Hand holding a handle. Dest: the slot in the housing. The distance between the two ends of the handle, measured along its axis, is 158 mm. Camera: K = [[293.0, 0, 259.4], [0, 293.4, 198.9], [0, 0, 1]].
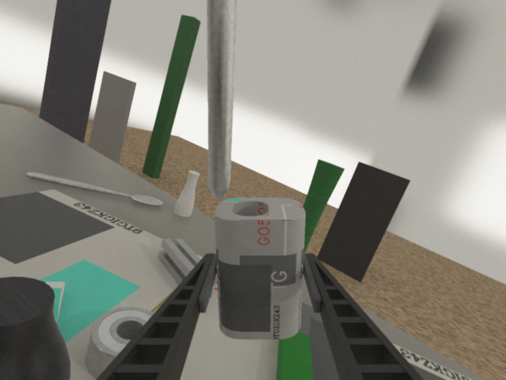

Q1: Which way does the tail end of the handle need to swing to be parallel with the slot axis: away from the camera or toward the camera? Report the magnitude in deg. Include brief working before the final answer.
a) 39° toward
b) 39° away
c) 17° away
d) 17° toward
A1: If it were straight, the handle would be seen about 76° from end-on
It's seen about 59° from end-on
Its tail end leans 76 - 59 = 17° toward the camera, so its leading end points away from the camera
Answer: c
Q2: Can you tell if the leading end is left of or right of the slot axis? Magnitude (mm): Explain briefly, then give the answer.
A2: Leading end at (219, 192), slot at (250, 208)
Gap along the axis ≈ 6.4 mm
Pushed straight in, it lands at (220, 212)
Its miss has a component of 30.4 px left
Scale that way ≈ 3.06 px/mm
Offset = 30.4 / 3.06 = 9.9 mm
Answer: Left, 9.9 mm
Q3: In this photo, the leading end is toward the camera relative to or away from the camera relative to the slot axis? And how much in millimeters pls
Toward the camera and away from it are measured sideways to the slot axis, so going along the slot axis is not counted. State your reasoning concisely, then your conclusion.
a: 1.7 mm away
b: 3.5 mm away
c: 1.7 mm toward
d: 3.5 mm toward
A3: Leading end at (219, 192), slot at (250, 208)
Gap along the axis ≈ 6.4 mm
Pushed straight in, it lands at (220, 212)
Its miss has a component of 3.3 px toward the camera
Scale that way ≈ 0.94 px/mm
Offset = 3.3 / 0.94 = 3.5 mm
Answer: d
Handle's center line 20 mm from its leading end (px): (220, 131)
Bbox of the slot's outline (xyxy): [232, 201, 268, 216]
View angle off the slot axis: 72°
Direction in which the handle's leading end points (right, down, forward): [-0.09, 0.85, 0.53]
